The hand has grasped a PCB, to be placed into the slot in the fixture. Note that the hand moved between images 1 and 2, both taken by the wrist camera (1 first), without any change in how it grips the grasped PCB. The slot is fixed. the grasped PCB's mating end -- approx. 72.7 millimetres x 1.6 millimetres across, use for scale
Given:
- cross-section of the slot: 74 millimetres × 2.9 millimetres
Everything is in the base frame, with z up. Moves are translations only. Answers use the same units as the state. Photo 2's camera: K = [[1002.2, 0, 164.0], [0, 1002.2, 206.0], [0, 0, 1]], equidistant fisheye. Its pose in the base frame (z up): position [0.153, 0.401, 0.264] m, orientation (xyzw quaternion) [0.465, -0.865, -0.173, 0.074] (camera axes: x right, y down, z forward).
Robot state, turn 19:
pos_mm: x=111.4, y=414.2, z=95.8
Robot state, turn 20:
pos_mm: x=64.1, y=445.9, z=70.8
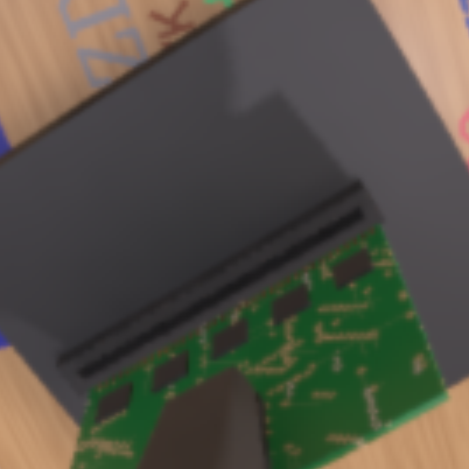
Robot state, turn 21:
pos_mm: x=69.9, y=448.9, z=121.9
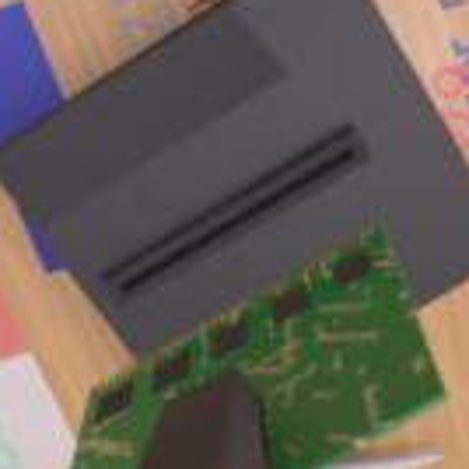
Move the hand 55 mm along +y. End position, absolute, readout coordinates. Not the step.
x=69.9, y=503.9, z=121.9

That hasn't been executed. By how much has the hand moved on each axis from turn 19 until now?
x=-41.5, y=34.7, z=26.1

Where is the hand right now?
x=69.9, y=448.9, z=121.9
